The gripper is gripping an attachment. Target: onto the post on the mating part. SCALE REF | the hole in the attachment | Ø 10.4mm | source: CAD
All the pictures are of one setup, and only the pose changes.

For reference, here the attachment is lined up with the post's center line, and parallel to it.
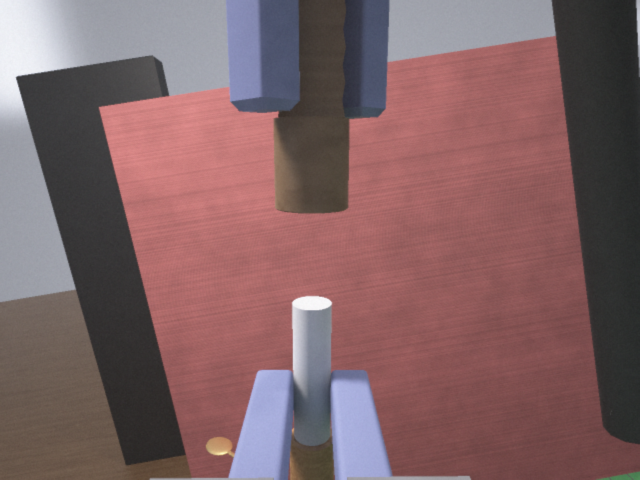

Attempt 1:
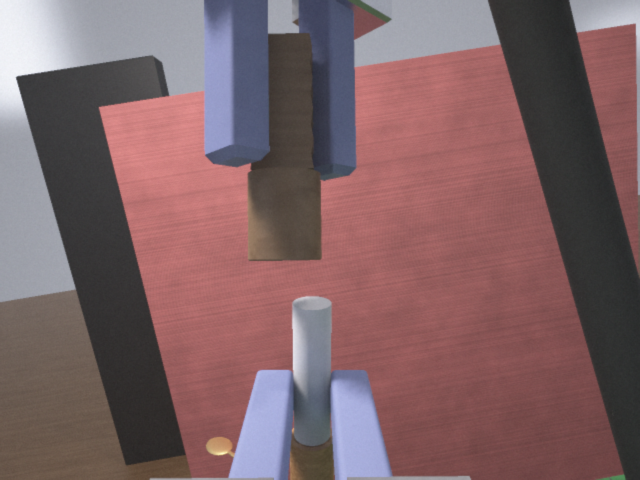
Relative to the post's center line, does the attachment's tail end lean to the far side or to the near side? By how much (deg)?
14° to the far side
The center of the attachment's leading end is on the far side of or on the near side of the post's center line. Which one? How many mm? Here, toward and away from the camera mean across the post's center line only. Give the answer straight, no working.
2.5 mm to the near side
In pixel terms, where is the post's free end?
(311, 302)
